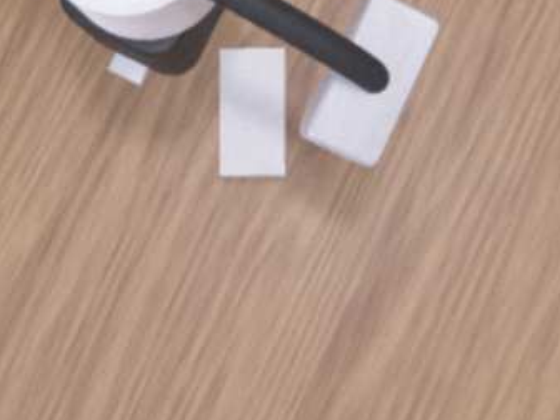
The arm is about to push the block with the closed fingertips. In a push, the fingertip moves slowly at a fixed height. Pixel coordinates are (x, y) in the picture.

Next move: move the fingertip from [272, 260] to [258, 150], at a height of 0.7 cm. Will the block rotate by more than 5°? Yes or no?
No
